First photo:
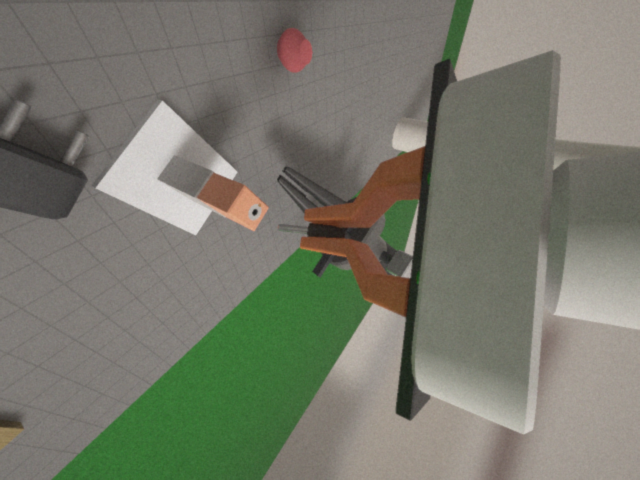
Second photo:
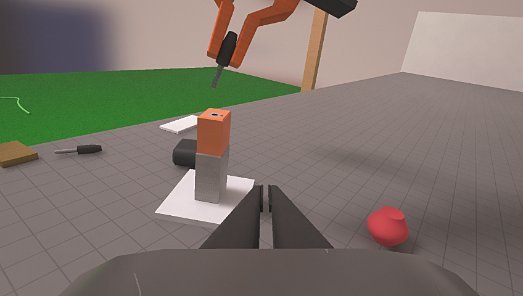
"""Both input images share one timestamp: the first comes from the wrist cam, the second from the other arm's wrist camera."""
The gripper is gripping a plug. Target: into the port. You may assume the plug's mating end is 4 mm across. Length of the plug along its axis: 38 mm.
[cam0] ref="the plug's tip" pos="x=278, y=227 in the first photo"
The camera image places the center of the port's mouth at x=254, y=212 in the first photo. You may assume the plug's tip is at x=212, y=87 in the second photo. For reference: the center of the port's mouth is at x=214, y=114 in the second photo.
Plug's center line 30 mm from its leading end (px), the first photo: x=330, y=233
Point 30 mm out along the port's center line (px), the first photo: x=294, y=230
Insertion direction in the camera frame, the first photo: [-0.83, -0.38, 0.40]
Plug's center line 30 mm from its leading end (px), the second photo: x=228, y=45
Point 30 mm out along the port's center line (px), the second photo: x=217, y=71
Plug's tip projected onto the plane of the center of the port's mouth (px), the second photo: x=211, y=114
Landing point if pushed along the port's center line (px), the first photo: x=254, y=215
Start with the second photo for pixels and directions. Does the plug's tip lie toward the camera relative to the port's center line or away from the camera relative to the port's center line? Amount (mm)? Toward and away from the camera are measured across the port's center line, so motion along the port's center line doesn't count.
Toward, 1 mm
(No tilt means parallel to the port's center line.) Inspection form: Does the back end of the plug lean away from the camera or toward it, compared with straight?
The back end leans 14.6° toward the camera.
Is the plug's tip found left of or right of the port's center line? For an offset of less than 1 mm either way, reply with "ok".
Left
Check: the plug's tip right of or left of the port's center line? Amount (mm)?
Left, 2 mm
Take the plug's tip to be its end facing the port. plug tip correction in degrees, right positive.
16.0
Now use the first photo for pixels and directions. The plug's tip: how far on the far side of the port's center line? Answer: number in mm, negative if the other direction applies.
1
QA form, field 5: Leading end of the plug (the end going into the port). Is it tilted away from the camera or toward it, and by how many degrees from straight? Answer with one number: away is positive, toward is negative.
-12.8°
